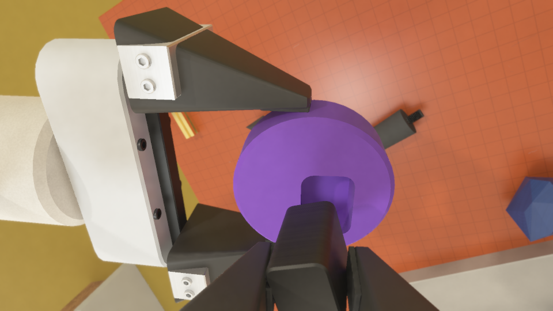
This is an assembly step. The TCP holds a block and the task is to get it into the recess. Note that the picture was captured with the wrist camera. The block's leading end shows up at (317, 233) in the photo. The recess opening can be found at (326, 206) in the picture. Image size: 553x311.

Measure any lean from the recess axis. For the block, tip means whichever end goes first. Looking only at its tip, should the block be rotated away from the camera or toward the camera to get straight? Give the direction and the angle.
Toward the camera, 6°
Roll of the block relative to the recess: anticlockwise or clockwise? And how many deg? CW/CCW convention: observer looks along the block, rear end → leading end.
Anticlockwise, 17°
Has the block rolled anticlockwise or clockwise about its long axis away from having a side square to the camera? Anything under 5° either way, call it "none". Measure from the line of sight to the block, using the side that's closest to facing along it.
Anticlockwise
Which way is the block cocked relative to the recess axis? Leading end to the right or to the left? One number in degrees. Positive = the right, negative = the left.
7
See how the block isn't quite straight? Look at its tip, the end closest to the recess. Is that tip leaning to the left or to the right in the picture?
Right
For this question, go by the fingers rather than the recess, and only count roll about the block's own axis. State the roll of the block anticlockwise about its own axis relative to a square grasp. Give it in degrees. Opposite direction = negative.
17
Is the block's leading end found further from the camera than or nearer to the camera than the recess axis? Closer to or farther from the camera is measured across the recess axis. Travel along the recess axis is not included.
Nearer
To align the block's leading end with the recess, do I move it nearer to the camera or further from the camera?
Further
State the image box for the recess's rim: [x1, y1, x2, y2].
[300, 175, 356, 235]
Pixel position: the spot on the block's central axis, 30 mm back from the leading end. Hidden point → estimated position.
(306, 300)
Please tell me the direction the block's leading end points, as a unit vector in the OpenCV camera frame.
[0.21, -0.39, 0.90]
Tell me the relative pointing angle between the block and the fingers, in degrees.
9°
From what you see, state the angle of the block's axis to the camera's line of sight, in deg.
36°
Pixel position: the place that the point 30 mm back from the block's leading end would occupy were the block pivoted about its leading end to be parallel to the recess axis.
(319, 308)
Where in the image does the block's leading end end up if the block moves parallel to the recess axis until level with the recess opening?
(316, 200)
